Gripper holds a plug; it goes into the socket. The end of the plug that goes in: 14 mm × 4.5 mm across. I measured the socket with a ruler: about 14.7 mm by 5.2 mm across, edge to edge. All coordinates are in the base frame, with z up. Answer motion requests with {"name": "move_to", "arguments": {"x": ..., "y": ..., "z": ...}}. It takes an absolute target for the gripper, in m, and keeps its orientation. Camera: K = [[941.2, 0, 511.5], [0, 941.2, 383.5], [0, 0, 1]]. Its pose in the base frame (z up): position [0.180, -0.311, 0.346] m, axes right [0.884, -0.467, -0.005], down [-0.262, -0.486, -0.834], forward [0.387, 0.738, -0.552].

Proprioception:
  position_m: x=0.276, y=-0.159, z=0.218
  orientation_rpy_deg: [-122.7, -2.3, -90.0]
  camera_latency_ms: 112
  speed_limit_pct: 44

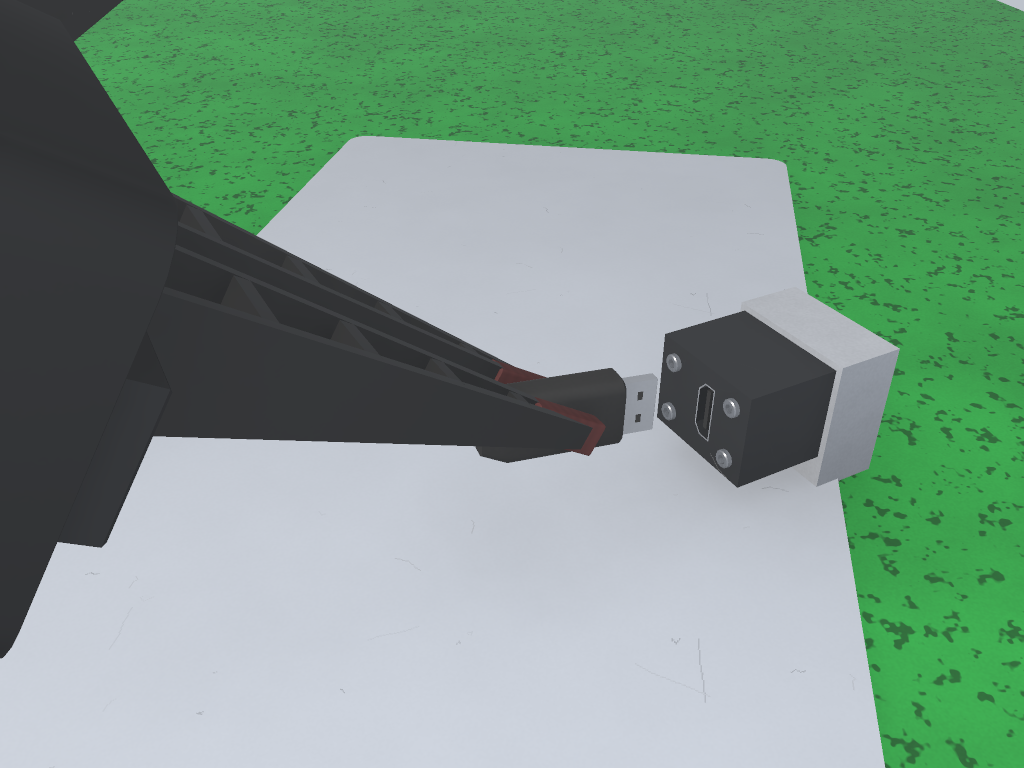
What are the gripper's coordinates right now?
x=0.276, y=-0.159, z=0.218

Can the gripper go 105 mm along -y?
{"name": "move_to", "arguments": {"x": 0.276, "y": -0.264, "z": 0.218}}

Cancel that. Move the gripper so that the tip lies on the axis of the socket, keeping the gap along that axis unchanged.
{"name": "move_to", "arguments": {"x": 0.276, "y": -0.159, "z": 0.209}}
